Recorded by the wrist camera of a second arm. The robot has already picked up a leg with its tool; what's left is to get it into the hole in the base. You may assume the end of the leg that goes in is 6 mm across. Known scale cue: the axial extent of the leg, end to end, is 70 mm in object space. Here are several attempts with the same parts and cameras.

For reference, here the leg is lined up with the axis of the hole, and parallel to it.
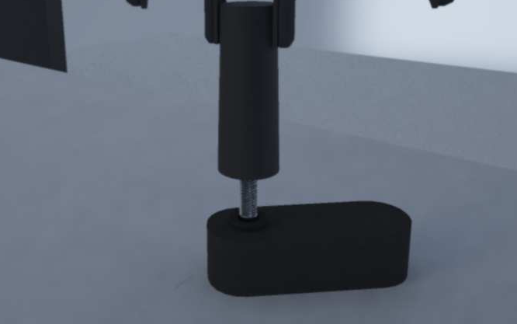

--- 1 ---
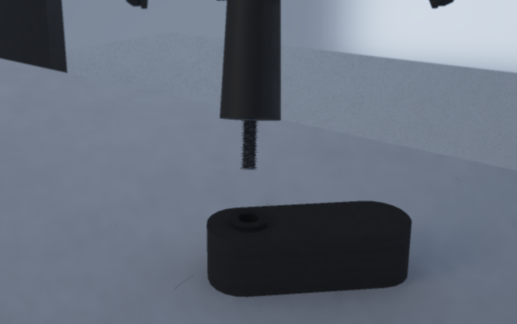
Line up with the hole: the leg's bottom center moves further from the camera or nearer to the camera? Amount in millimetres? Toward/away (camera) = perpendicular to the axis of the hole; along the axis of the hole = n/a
0.0 mm

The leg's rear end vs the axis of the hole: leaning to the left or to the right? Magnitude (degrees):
2 degrees right

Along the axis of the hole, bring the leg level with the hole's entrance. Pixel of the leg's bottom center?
(248, 216)

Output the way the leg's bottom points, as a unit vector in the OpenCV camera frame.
[-0.04, 1.00, -0.09]

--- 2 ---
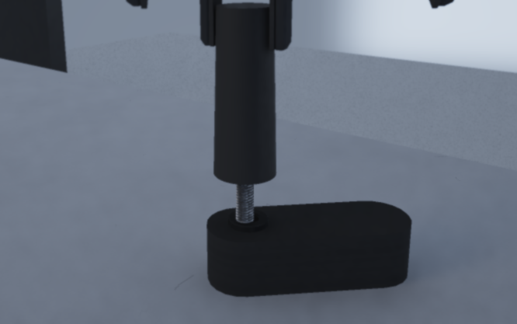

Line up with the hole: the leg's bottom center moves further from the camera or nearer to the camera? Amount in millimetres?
3.1 mm further

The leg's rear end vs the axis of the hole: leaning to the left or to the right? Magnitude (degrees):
0 degrees

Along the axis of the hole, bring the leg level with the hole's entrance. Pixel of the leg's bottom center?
(244, 221)

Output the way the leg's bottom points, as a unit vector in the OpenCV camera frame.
[0.02, 0.97, 0.25]

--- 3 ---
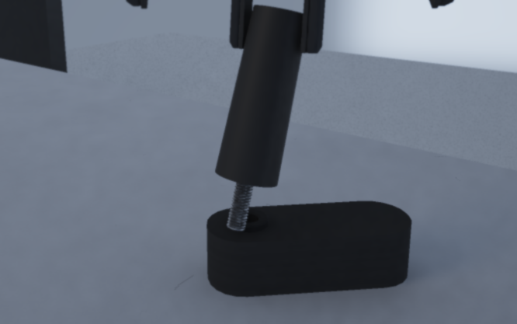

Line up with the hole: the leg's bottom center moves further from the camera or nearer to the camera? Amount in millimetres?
9.3 mm further

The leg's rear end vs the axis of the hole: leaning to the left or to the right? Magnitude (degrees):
12 degrees right

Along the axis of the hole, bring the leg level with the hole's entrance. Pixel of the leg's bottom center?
(235, 230)

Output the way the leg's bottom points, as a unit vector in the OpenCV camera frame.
[-0.20, 0.98, 0.08]

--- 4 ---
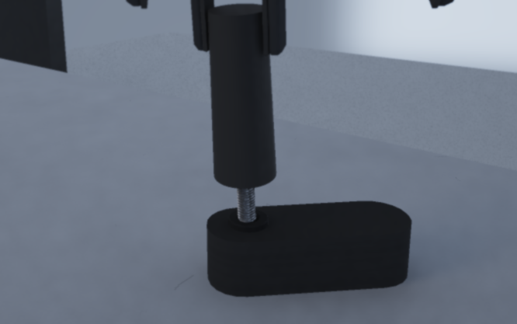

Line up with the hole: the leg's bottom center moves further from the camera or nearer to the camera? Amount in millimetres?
1.6 mm further

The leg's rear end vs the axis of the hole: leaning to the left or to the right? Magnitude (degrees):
2 degrees left

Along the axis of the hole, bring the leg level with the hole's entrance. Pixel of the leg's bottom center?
(247, 219)

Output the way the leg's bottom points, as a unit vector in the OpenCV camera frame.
[0.07, 0.94, 0.33]

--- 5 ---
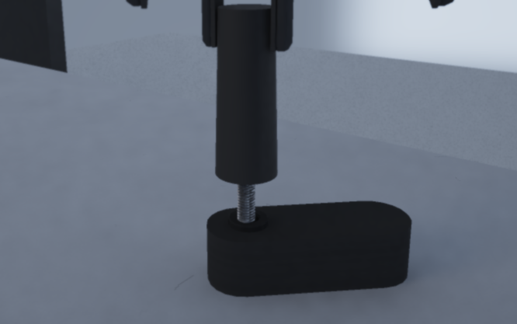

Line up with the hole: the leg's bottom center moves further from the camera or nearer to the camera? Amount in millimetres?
1.8 mm further

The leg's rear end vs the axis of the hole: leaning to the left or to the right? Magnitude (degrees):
0 degrees

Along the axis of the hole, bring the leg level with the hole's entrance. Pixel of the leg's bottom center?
(246, 219)

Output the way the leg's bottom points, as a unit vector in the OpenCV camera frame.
[0.02, 0.97, 0.25]

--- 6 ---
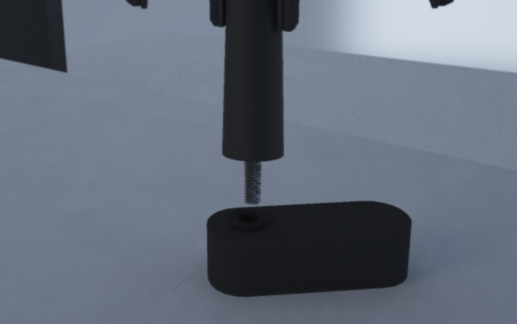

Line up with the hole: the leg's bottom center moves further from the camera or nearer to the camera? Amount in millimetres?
0.6 mm further

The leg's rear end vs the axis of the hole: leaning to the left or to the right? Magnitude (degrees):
0 degrees

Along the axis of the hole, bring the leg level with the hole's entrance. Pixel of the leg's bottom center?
(252, 217)

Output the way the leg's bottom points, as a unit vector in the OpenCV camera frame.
[0.00, 0.99, 0.15]

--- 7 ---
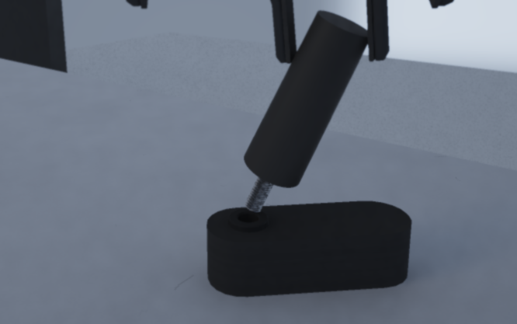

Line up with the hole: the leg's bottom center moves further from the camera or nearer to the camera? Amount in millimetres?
4.9 mm nearer

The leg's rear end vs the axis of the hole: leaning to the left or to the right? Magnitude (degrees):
22 degrees right

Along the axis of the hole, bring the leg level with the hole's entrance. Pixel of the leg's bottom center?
(252, 210)

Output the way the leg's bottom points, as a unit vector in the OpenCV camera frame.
[-0.35, 0.85, 0.39]
